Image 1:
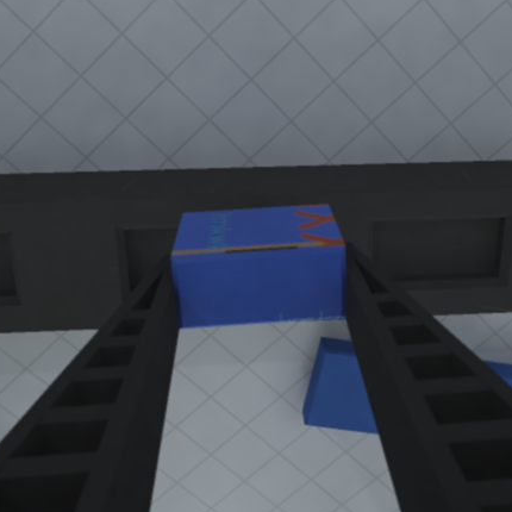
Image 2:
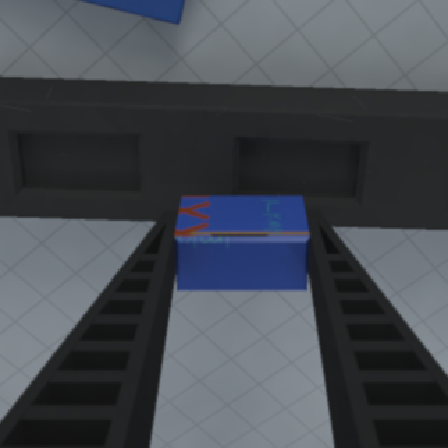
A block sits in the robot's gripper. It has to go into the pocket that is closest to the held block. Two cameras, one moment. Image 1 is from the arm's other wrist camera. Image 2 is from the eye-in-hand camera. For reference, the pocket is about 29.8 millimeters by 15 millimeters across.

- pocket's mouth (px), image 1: (194, 262)
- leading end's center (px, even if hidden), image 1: (257, 238)
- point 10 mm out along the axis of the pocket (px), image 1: (190, 285)
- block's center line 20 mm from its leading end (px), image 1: (260, 290)
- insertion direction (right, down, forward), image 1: [-0.05, -0.27, 0.96]
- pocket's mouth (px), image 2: (298, 172)
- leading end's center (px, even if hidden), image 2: (242, 219)
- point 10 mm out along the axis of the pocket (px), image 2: (302, 191)
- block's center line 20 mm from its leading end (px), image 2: (242, 266)
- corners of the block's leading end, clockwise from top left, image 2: (186, 197), (298, 197), (296, 240), (187, 240)
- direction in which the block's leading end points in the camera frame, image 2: [0.00, -0.38, 0.92]
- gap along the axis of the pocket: 8 mm
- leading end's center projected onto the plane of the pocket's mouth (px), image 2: (242, 203)
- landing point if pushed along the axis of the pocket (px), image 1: (256, 221)
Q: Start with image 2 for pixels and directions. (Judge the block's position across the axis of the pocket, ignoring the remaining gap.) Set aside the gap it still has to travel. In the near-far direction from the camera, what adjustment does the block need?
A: Move it nearer the camera.
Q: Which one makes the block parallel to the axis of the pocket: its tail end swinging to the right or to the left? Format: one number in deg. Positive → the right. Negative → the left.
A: -0.1
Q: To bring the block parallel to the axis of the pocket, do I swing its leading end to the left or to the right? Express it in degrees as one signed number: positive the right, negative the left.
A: 0.1
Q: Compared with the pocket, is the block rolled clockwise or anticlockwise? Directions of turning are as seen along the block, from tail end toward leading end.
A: anticlockwise
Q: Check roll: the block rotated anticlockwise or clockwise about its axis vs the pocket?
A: anticlockwise
